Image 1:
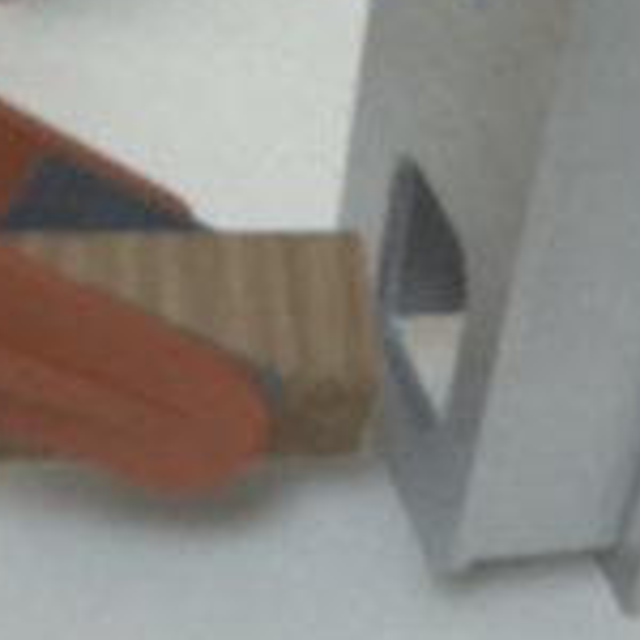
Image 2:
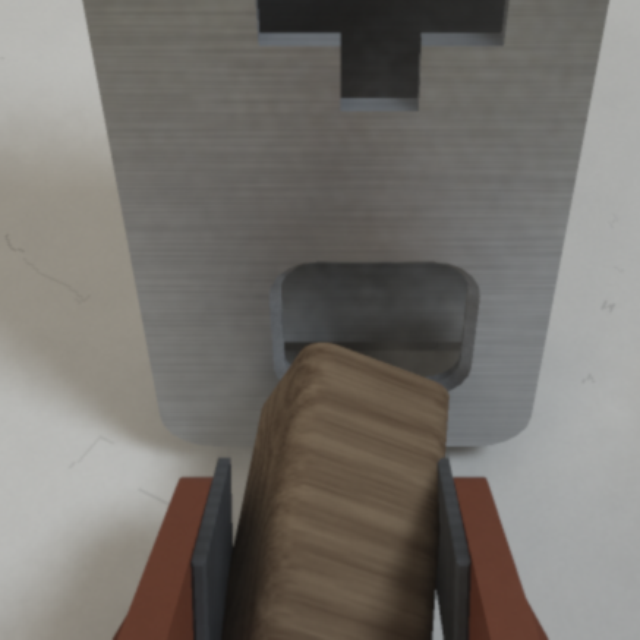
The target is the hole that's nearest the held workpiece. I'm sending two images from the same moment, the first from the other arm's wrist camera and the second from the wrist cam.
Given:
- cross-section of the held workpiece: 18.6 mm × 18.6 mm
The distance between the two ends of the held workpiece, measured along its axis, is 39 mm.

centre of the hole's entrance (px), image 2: (373, 333)

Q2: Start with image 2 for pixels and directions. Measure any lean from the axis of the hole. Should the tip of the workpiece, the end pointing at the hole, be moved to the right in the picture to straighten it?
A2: No

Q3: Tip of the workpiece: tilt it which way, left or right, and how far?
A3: 6.8° to the left
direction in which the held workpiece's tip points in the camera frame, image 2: [0.12, -0.72, 0.68]

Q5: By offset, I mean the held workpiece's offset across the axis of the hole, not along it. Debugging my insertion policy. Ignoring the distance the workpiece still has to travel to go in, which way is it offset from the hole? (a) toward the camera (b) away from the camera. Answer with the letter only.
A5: b

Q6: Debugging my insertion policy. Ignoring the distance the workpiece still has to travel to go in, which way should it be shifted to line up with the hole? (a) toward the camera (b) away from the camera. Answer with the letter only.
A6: a

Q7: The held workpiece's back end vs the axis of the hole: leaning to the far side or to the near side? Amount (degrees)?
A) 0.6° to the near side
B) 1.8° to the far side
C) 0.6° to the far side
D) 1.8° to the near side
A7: B
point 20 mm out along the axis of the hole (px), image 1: (220, 306)

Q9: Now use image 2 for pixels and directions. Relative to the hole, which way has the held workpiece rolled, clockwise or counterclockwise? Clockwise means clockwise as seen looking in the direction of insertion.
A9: clockwise

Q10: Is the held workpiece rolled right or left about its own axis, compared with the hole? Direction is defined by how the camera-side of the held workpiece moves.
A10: right
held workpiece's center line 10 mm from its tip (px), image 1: (260, 345)
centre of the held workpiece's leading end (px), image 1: (357, 344)
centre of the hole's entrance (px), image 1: (416, 295)
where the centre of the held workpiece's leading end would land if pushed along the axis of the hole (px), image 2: (353, 373)

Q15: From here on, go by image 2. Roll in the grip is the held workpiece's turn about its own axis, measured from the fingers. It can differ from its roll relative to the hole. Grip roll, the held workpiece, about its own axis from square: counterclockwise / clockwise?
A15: clockwise
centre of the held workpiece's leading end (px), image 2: (353, 403)
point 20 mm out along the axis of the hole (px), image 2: (376, 477)
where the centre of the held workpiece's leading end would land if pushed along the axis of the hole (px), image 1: (399, 341)
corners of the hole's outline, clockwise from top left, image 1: (401, 147), (468, 267), (432, 447), (372, 320)

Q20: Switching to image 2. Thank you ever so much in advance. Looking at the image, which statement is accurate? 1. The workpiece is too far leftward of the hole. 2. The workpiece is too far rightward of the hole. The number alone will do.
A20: 1

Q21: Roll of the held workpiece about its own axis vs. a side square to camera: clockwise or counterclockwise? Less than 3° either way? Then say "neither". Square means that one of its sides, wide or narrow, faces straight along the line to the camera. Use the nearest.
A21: clockwise

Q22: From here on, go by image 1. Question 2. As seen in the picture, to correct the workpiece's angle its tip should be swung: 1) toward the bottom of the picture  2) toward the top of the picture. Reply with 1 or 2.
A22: 2

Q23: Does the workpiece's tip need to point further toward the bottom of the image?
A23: No
